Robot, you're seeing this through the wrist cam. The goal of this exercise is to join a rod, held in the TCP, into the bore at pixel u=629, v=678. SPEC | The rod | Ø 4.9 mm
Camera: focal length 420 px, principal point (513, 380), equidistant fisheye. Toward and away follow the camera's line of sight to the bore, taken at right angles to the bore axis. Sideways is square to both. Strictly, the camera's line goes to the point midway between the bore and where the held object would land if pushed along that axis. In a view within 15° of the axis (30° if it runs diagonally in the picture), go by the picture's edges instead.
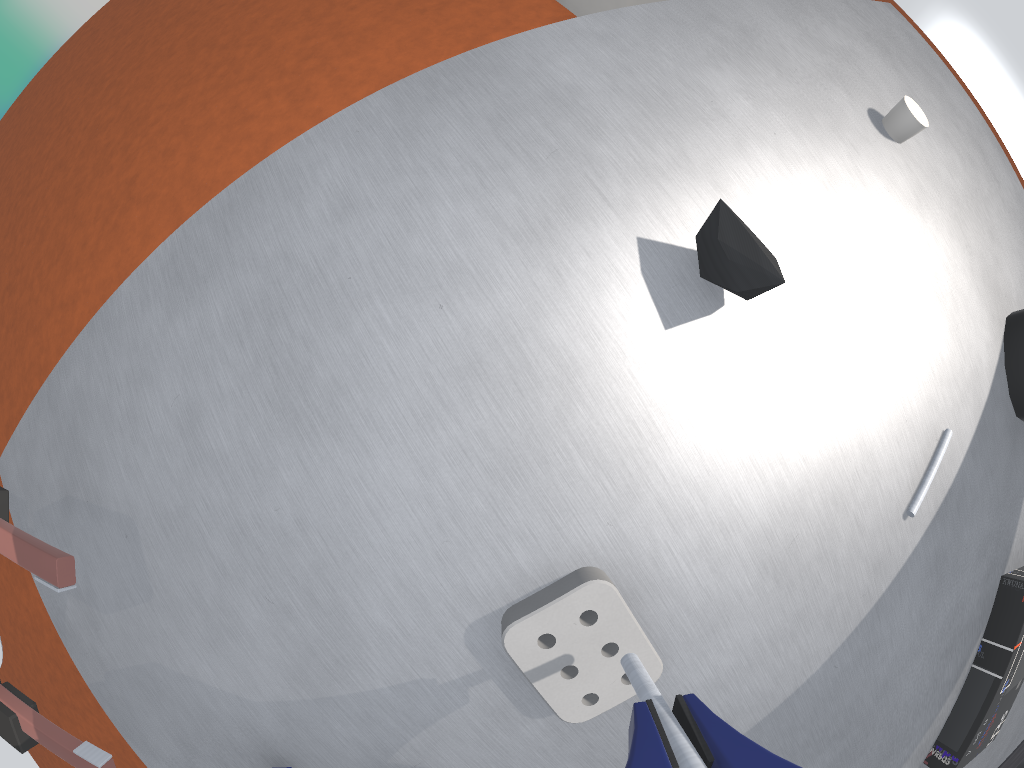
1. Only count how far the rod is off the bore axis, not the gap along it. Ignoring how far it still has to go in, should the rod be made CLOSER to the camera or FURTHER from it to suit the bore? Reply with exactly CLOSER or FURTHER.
FURTHER
